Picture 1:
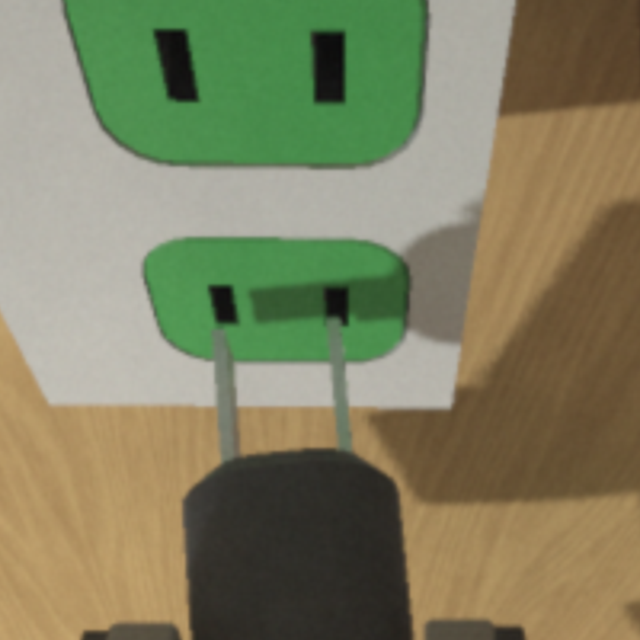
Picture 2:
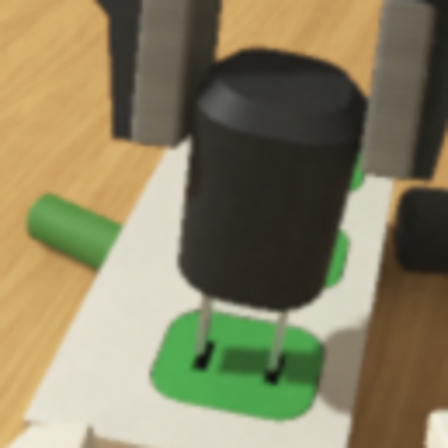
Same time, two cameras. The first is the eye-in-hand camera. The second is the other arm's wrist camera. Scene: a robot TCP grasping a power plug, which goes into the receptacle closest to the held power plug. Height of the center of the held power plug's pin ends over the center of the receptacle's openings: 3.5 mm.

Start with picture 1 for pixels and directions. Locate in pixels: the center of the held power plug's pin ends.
[278, 337]
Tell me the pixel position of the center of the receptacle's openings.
[280, 305]
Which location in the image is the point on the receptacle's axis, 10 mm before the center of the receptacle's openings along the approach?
[278, 386]
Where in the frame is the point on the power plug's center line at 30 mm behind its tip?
[299, 588]
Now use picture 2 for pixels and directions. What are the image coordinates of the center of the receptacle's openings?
[239, 362]
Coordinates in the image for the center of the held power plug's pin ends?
[238, 350]
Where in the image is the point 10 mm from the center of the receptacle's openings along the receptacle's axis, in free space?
[241, 321]
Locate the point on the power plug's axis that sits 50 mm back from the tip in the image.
[283, 100]
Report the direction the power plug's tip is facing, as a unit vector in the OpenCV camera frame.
[-0.15, 0.70, 0.70]
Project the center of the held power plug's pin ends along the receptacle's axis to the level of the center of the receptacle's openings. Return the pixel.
[237, 364]
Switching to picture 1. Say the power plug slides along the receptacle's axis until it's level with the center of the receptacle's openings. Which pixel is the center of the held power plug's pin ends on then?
[279, 308]
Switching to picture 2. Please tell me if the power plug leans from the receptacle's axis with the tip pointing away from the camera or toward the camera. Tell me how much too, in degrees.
away, 1°
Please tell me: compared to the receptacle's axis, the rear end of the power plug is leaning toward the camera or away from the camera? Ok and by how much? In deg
toward, 1°
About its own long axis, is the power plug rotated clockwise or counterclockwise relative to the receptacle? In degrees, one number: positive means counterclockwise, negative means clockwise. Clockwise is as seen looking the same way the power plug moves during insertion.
3
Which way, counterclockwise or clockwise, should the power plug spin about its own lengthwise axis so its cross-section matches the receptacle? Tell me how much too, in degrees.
clockwise, 3°
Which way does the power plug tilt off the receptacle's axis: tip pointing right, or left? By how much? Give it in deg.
left, 5°
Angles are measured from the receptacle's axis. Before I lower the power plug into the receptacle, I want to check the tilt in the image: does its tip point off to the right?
No
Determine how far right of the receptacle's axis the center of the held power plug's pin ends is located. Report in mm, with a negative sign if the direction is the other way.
-0.3
